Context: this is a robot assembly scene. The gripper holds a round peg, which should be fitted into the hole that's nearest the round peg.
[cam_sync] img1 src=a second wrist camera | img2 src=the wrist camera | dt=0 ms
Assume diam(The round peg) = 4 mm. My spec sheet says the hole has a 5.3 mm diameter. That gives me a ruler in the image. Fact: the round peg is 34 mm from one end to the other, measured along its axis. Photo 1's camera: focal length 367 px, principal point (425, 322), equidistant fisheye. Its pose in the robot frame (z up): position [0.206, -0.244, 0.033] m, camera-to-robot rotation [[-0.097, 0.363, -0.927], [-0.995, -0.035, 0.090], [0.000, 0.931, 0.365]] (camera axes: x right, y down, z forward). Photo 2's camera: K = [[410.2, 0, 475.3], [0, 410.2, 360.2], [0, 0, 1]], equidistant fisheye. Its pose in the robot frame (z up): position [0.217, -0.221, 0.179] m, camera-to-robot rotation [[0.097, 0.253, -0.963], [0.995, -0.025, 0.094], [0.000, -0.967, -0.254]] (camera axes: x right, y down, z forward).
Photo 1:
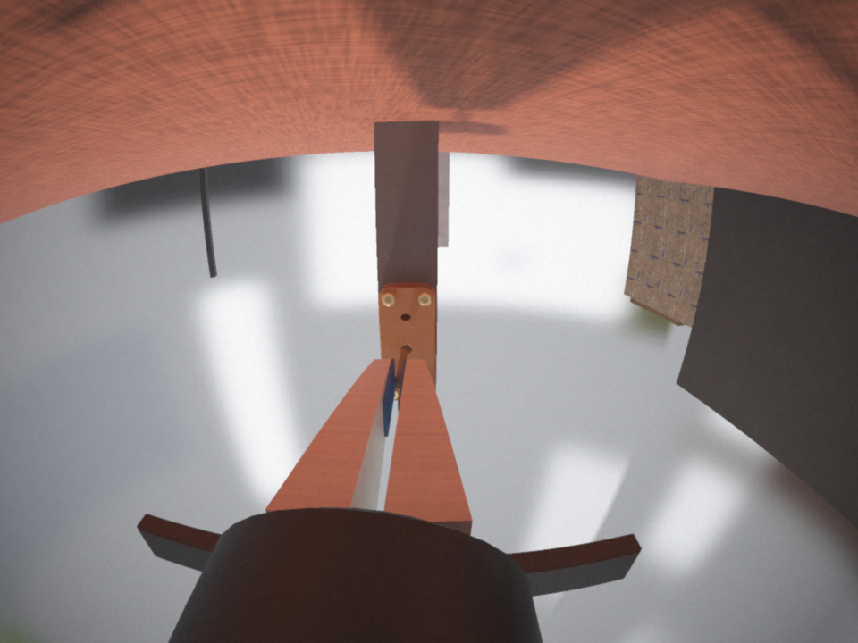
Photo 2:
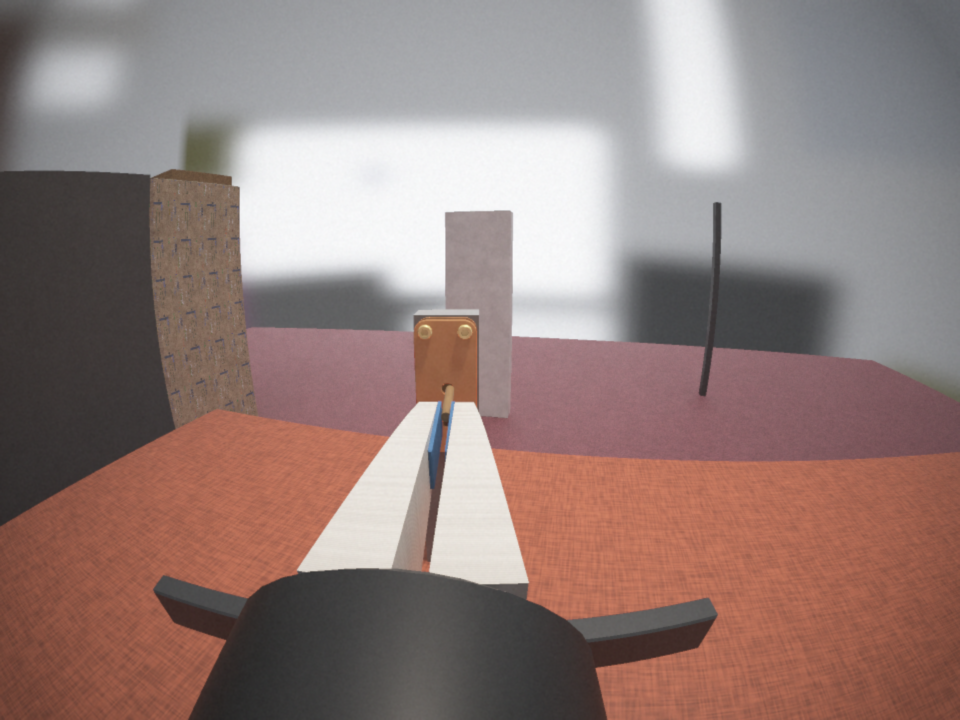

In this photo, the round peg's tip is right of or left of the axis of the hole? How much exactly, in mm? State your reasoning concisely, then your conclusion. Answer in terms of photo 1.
Leading end at (403, 352), hole at (406, 349)
Gap along the axis ≈ 2.3 mm
Pushed straight in, it lands at (403, 350)
Its miss has a component of 2.4 px left
Scale that way ≈ 1.89 px/mm
Offset = 2.4 / 1.89 = 1.3 mm
Answer: 1.3 mm left
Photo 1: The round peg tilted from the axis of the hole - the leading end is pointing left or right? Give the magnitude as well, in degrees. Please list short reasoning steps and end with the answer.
Leading end at (403, 352)
30 mm back along its center line: (399, 381)
If it were straight, that would be at (400, 381)
The difference has a component of 0.8 px left
At about 2.21 px/mm, that's 0.8 / 2.21 = 0.4 mm
Its rear end leans asin(0.4 / 30) = 1° that way, so its leading end points right
Answer: 1° right
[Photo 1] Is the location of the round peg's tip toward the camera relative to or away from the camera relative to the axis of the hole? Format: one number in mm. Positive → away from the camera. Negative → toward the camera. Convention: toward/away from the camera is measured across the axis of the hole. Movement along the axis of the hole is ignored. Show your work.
Photo 1: leading end at (403, 352), hole at (406, 349)
Photo 2: leading end at (450, 389), hole at (447, 389)
Let g be the gap along the axis, d the offset away from photo 1's camera, and s the offset to the right in photo 1
s ≈ -1.3 mm
In photo 1 it looks 1.6 mm out along the axis: 0.44 g + 0.9 d + 0.01 s = 1.6
In photo 2 it looks 0.0 mm out along the axis: 0.33 g - 0.94 d + 0.08 s = 0.0
Solving: g = 2.3 mm, d = 0.7 mm
Answer: 0.7
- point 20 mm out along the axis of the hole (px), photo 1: (404, 367)
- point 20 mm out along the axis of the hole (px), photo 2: (444, 404)
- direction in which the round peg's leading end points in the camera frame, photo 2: [-0.01, -0.25, 0.97]
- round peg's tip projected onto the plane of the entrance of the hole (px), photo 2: (450, 388)
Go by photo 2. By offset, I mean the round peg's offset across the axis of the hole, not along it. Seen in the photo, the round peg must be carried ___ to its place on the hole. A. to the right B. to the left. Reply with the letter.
B
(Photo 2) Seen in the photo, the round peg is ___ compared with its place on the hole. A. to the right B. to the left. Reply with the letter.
A
